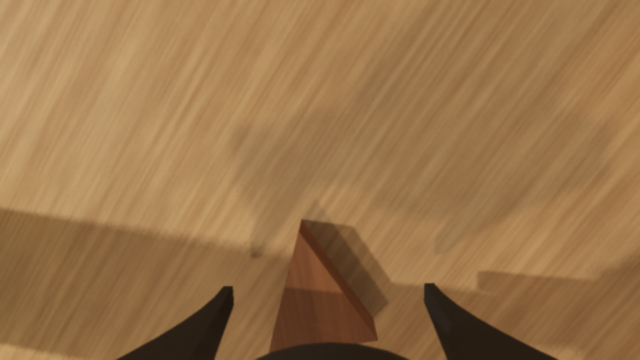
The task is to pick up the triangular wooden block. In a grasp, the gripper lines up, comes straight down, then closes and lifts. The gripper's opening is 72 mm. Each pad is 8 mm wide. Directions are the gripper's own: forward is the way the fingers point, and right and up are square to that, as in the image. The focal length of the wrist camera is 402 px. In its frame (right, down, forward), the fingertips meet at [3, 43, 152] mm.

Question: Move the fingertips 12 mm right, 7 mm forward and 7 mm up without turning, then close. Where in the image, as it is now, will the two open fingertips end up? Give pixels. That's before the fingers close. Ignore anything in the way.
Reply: [265, 269] and [449, 266]

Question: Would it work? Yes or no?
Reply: Yes
